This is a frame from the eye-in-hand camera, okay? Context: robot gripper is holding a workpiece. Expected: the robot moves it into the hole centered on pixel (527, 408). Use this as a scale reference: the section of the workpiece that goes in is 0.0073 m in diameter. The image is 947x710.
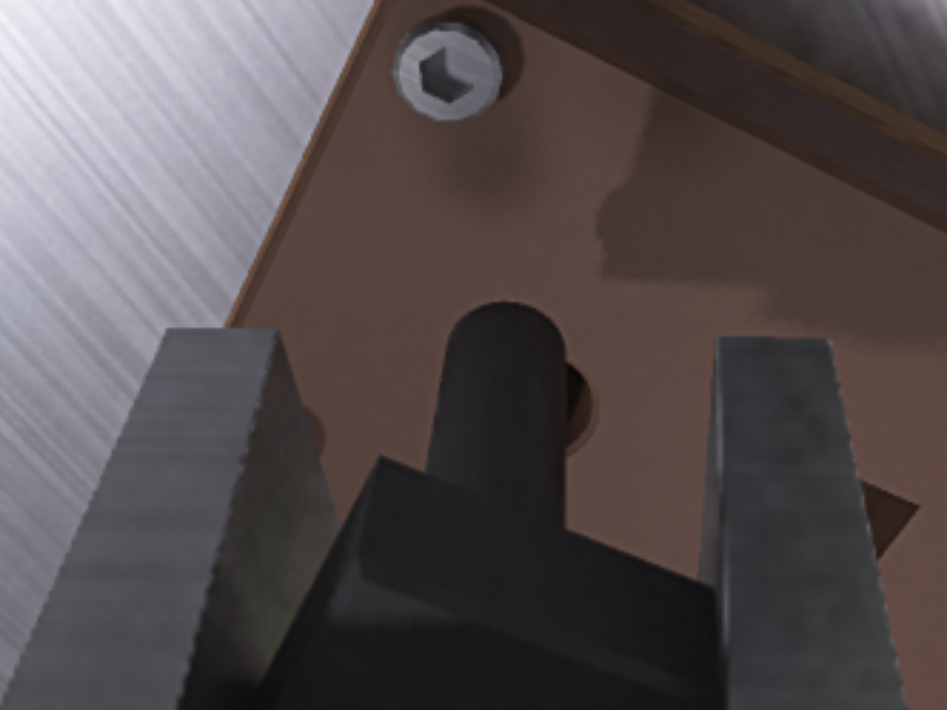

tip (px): (506, 354)
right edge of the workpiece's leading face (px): (566, 360)
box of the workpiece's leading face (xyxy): [445, 301, 566, 406]
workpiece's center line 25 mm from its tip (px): (481, 643)
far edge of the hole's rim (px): (521, 461)
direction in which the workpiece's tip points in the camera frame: [-0.04, -0.40, 0.91]
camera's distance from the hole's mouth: 9.4 cm

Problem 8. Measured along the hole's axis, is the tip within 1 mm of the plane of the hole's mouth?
no
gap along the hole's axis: 10.5 mm
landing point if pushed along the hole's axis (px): (516, 272)

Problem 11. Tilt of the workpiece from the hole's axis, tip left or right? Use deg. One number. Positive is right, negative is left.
-1

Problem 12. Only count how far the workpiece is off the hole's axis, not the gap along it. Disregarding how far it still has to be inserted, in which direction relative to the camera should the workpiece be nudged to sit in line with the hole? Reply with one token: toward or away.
away

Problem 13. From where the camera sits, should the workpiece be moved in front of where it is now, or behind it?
behind

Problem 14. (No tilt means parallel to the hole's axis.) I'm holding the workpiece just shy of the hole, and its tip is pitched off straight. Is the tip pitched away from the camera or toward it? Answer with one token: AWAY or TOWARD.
AWAY

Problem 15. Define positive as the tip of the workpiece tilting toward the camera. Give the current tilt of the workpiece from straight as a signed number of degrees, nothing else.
-3
